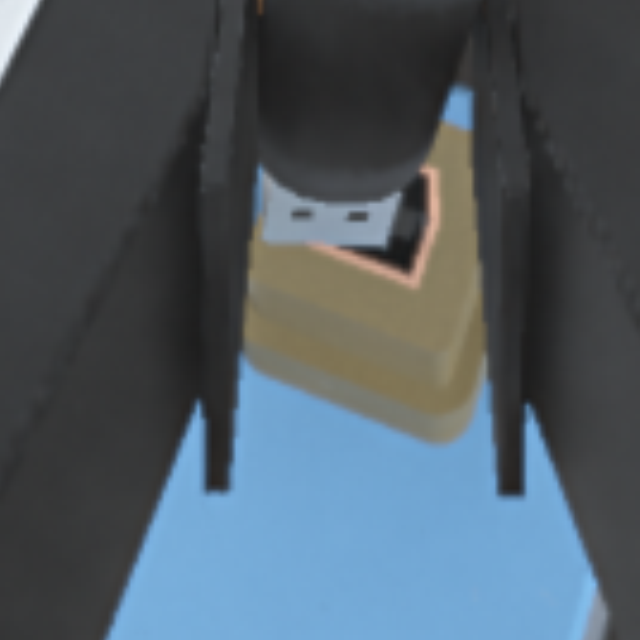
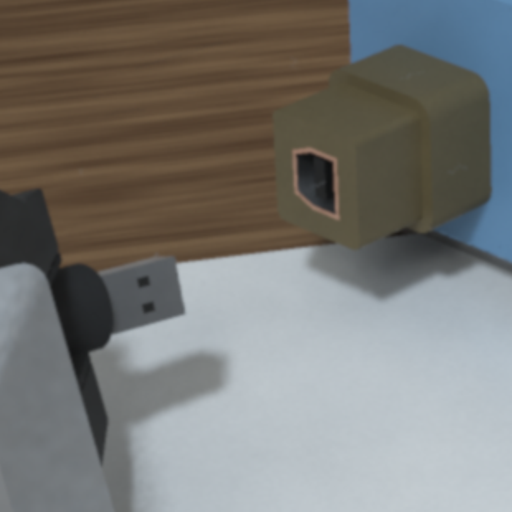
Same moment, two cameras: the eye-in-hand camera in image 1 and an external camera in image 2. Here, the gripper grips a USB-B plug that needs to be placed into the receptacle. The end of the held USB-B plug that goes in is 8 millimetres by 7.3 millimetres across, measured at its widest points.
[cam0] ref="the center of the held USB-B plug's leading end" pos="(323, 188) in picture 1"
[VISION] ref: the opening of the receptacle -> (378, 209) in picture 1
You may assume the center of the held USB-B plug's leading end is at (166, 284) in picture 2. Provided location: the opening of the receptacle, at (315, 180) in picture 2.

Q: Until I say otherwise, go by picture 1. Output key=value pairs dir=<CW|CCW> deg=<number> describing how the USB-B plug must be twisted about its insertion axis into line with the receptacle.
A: dir=CW deg=20
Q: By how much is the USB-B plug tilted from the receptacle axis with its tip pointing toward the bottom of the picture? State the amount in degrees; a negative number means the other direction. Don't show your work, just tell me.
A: 4
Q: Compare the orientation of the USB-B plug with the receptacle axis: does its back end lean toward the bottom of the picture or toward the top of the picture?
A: up
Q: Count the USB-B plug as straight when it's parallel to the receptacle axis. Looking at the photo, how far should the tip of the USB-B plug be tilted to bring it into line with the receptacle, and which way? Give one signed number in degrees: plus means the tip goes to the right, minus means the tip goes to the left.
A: 7°
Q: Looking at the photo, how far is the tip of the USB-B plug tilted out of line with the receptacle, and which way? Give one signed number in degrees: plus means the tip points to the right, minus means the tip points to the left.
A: -7°
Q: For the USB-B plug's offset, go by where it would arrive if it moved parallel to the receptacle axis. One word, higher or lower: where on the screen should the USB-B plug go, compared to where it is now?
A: higher
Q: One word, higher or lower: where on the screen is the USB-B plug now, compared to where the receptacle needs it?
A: lower
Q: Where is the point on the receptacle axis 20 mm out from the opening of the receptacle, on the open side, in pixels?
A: (371, 133)
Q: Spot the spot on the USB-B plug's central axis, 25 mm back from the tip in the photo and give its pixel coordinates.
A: (360, 33)
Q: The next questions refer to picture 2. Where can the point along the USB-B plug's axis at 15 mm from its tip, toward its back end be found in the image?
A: (72, 310)
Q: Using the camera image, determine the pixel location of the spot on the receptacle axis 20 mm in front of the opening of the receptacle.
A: (211, 227)
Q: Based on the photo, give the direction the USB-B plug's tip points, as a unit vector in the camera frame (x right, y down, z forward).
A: [0.71, -0.21, 0.68]
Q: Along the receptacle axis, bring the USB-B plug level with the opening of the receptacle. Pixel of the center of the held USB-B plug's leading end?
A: (359, 196)
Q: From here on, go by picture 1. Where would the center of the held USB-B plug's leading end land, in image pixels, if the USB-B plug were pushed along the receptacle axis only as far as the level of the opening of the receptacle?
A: (342, 321)
